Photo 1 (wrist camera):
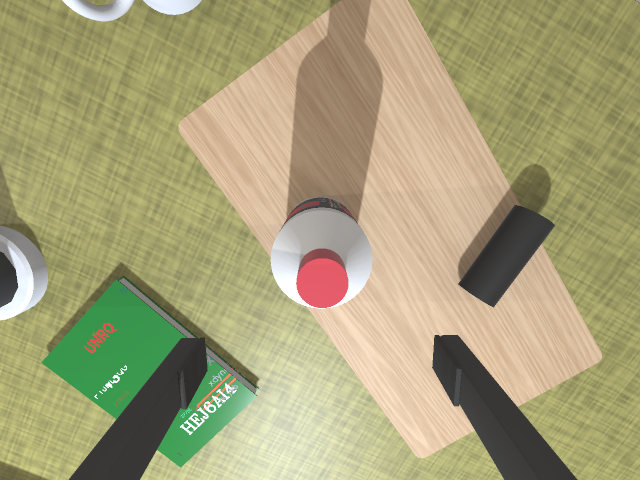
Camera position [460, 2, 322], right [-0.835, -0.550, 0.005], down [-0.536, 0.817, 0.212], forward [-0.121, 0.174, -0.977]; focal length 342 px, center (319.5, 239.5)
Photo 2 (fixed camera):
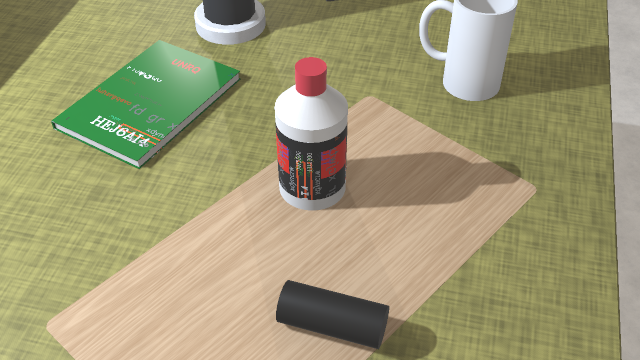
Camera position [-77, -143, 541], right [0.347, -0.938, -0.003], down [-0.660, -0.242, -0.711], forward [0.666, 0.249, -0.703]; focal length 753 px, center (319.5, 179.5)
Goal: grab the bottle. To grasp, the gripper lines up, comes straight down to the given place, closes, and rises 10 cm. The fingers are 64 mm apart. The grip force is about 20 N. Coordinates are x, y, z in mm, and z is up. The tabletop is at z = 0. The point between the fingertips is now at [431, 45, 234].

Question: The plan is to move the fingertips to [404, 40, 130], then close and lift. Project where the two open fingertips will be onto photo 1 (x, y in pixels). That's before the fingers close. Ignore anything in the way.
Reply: [307, 275] and [417, 274]

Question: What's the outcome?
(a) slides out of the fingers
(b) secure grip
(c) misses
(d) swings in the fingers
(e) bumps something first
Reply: e
